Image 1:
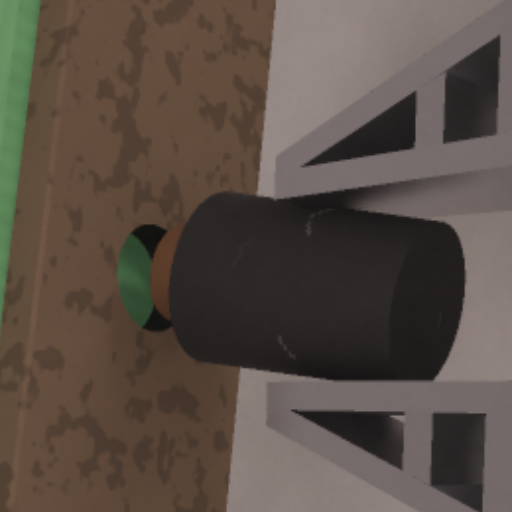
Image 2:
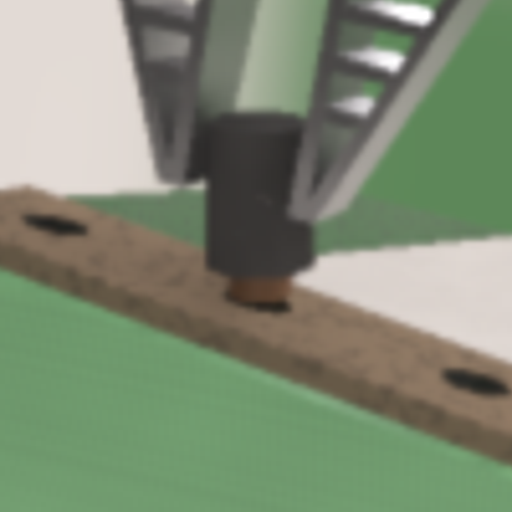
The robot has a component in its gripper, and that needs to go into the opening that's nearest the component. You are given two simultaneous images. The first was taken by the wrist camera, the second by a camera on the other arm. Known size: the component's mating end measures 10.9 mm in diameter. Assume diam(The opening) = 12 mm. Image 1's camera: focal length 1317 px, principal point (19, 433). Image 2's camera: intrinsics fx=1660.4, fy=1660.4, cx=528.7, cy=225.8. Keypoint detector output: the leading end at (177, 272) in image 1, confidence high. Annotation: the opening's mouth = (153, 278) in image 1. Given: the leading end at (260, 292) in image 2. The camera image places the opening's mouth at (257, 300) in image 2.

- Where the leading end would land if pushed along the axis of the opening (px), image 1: (163, 274)
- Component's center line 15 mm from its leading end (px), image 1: (296, 289)

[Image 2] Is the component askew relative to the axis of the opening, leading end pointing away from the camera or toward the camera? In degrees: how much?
3° away

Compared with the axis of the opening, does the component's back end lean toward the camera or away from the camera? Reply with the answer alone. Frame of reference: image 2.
Toward
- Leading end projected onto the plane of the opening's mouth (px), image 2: (257, 303)
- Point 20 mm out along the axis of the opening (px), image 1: (305, 258)
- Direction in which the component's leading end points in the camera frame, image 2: [-0.04, 0.96, 0.28]

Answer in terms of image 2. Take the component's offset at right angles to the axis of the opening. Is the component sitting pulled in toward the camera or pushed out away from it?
Pulled in toward the camera, 1.7 mm.

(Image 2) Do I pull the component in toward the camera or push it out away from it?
Push it out away from the camera, 1.7 mm.
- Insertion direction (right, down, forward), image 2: [-0.26, 0.94, 0.21]
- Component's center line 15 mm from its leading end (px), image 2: (260, 206)
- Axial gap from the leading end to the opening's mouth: 2.0 mm
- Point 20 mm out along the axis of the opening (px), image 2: (285, 188)
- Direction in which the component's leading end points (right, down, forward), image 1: [-0.75, -0.19, 0.63]

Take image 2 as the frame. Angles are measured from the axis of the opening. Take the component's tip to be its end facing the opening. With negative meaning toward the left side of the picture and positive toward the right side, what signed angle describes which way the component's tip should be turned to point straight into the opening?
-13°

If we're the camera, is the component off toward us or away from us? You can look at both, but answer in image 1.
away from us
